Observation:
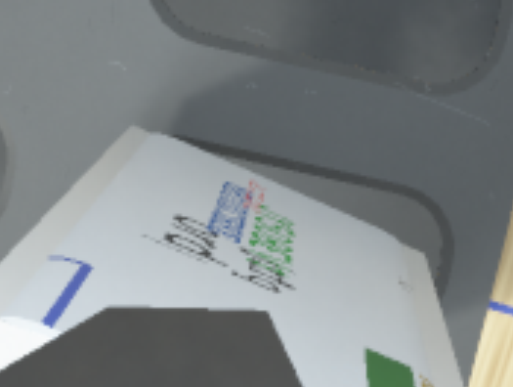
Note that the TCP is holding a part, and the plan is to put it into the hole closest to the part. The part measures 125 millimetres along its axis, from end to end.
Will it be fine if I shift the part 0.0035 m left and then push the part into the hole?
No. That move goes the wrong way. Swing the part's tail end 3.3 deg up in the image, pivoting on its tip. Turn it 11.8 deg counterclockwise, as seen from its tail end. Shift the part 0.0035 m right. Then guide it straight in.
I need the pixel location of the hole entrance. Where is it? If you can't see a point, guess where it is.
(277, 236)
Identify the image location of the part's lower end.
(256, 237)
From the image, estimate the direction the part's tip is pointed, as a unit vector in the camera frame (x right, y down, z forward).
[0.00, -0.30, 0.95]
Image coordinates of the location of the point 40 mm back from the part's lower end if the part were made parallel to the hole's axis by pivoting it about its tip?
(240, 276)
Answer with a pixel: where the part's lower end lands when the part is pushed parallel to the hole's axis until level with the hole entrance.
(257, 233)
